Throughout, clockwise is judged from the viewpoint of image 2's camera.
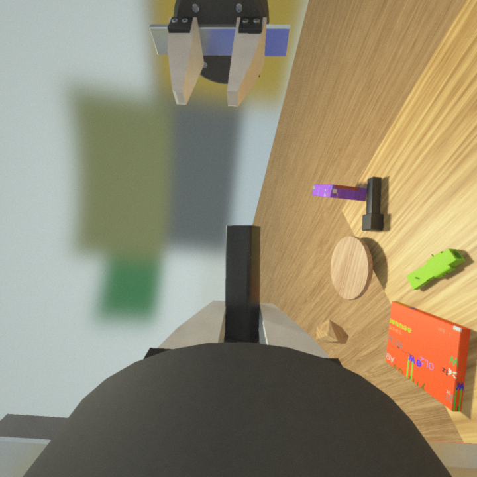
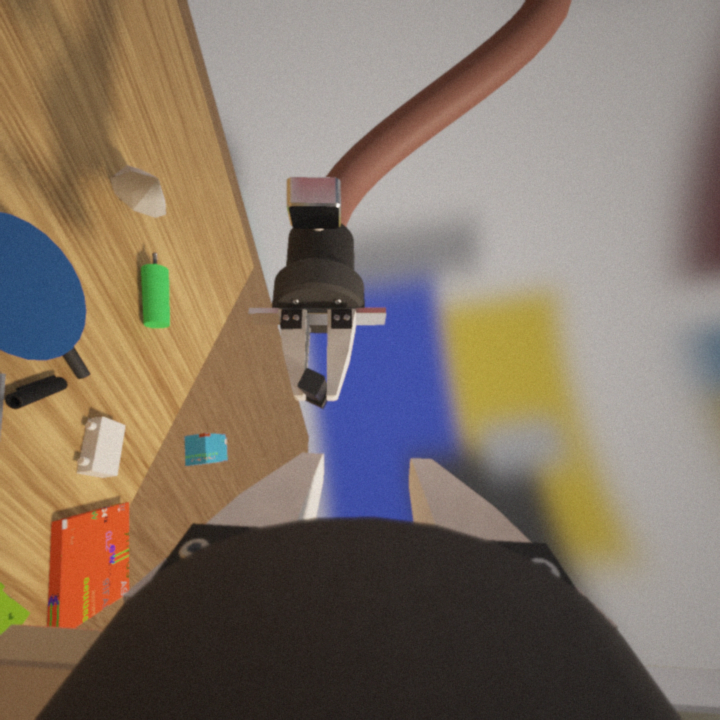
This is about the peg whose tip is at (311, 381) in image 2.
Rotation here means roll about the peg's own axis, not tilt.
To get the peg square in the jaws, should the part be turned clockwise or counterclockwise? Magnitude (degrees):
26° counterclockwise
